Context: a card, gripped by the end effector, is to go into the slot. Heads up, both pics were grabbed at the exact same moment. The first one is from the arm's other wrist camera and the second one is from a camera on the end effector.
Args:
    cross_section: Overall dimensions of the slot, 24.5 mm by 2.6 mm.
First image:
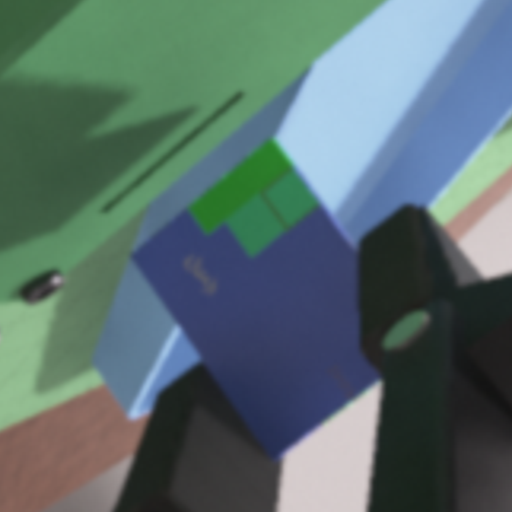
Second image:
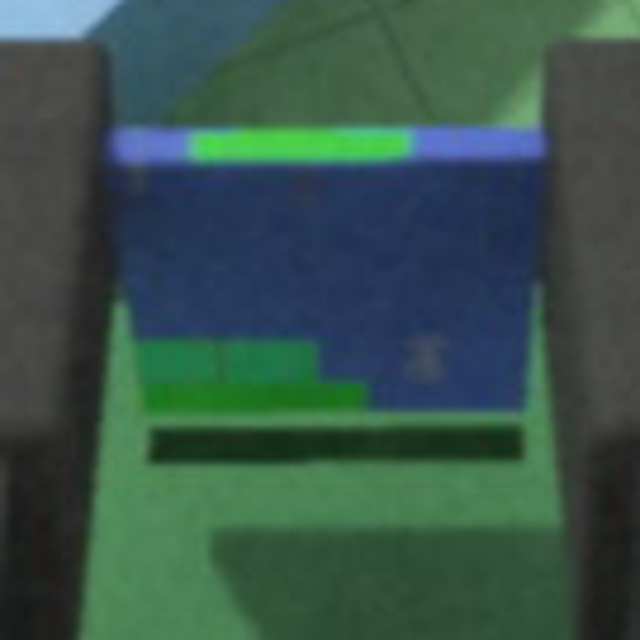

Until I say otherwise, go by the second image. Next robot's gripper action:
It's lined up and straight, so guide it straight in.
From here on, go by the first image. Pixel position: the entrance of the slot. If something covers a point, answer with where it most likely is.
[170, 154]
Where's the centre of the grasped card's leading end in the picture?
[201, 197]
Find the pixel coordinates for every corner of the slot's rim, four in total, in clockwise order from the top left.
[96, 212], [239, 91], [246, 94], [105, 213]
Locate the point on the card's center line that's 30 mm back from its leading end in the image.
[340, 390]
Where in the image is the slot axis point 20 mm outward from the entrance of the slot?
[261, 279]
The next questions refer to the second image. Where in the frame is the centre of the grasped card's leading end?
[334, 398]
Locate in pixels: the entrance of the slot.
[336, 444]
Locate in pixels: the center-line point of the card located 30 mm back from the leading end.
[325, 162]
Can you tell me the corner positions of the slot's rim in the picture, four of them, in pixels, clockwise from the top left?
[149, 427], [524, 424], [526, 461], [147, 464]
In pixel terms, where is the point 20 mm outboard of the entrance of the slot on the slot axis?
[330, 303]
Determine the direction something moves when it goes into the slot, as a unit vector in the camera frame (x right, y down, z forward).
[0.02, 0.63, 0.78]
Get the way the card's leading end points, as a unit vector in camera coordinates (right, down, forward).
[0.02, 0.63, 0.78]
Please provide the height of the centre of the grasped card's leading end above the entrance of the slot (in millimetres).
7.0 mm
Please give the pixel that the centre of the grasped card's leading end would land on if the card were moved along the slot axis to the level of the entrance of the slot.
[336, 445]
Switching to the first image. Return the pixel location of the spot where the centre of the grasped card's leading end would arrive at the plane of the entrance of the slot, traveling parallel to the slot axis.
[170, 154]
